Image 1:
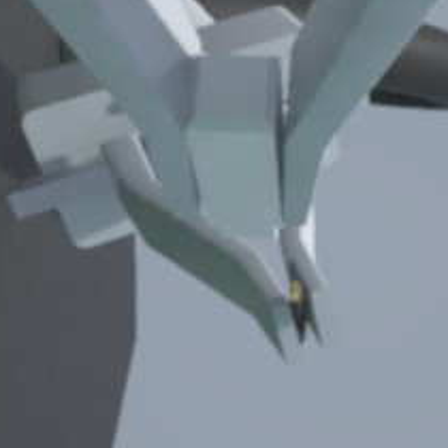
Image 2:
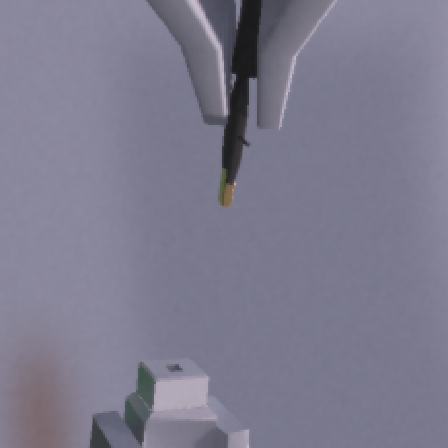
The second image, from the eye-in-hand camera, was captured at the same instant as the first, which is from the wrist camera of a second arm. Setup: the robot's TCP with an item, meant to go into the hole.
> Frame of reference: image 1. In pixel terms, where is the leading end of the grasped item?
[295, 288]
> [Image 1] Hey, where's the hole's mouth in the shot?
[251, 212]
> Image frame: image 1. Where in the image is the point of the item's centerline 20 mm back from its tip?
[296, 308]
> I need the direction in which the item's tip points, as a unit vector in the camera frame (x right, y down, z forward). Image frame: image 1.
[0.05, -0.29, -0.96]
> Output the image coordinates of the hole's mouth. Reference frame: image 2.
[173, 367]
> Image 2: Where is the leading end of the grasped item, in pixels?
[224, 205]
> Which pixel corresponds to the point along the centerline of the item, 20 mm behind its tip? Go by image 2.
[239, 98]
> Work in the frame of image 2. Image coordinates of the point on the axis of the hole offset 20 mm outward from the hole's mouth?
[183, 255]
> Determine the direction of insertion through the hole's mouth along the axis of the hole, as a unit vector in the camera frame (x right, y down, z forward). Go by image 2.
[-0.08, 1.00, -0.02]
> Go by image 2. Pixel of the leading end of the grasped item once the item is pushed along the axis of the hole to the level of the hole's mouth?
[210, 363]
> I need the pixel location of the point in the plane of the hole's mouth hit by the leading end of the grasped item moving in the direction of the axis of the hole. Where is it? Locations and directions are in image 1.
[290, 217]
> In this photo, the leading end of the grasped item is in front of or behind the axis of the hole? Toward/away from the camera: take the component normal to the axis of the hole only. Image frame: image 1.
in front
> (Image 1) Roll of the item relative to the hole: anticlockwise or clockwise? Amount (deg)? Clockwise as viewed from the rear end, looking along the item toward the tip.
Hard to tell from this view: somewhere between 26.0° clockwise and 4.0° anticlockwise. A closer look or another angle would help.
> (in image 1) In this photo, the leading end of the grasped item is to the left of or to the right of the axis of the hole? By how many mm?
6.8 mm right
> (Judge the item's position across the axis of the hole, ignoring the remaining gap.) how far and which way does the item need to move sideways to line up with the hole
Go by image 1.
6.8 mm left
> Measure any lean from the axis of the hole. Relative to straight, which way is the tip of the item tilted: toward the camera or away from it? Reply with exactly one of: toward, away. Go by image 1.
toward
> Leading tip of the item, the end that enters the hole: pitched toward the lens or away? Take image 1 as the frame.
Toward the lens
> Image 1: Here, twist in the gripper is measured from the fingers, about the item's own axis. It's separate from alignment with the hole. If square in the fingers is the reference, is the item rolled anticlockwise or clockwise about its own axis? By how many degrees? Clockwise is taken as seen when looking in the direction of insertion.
Hard to tell from this view: probably between 11.0° anticlockwise and 41.0° anticlockwise. A closer look or another angle would help.
